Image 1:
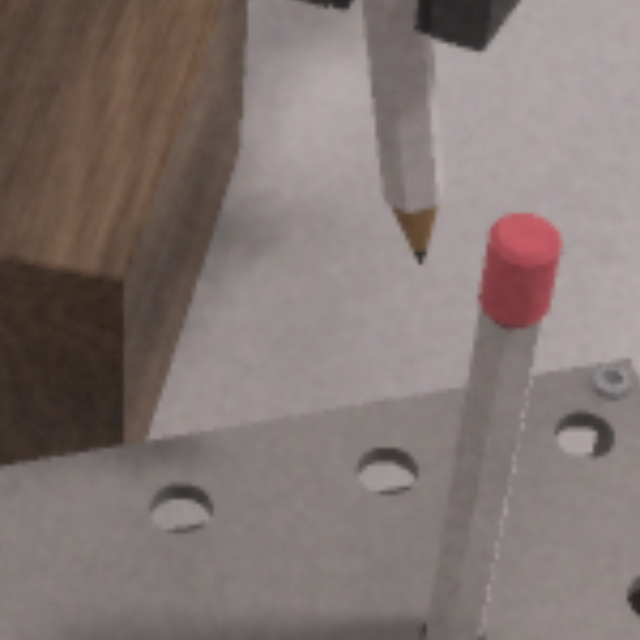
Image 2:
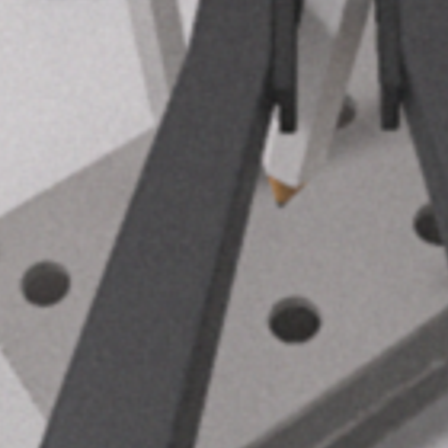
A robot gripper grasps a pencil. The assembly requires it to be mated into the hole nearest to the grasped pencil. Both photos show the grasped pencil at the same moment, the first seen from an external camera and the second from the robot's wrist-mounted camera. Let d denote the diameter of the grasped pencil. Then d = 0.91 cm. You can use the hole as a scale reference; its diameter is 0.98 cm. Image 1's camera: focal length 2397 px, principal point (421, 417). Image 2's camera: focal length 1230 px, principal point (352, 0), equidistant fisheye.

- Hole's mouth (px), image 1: (387, 470)
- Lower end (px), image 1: (420, 262)
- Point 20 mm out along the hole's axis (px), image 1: (399, 387)
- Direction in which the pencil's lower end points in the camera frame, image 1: [0.07, 0.70, 0.71]
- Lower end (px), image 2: (280, 206)
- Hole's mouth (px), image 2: (294, 320)
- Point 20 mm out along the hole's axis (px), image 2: (289, 268)
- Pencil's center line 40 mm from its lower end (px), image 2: (322, 42)
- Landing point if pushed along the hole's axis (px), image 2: (294, 333)
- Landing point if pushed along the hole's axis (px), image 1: (393, 458)

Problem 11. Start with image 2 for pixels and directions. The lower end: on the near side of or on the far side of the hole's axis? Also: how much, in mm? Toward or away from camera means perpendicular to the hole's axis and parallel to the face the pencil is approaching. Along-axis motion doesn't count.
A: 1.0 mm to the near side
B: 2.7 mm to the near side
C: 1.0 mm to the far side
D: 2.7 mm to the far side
B

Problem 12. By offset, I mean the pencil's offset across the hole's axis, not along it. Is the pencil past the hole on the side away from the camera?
No

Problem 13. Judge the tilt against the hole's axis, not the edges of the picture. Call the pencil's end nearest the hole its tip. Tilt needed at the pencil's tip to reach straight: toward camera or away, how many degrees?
Toward, 2°

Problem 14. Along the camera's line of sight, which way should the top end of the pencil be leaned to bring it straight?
Away from the camera
